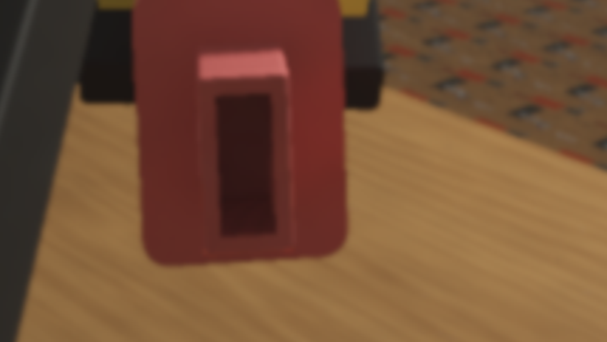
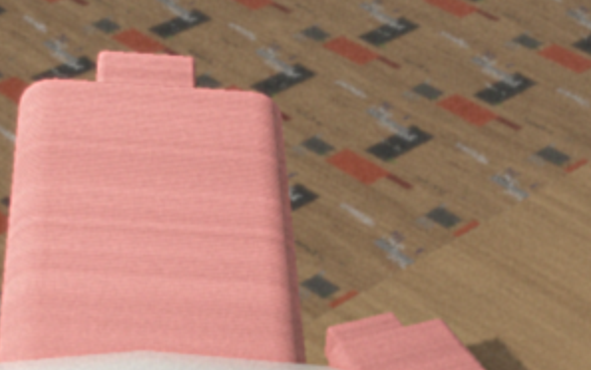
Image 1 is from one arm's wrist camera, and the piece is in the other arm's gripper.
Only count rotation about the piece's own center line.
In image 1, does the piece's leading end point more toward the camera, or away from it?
Toward
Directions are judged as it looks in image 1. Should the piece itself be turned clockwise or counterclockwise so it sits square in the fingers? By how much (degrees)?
5 degrees clockwise
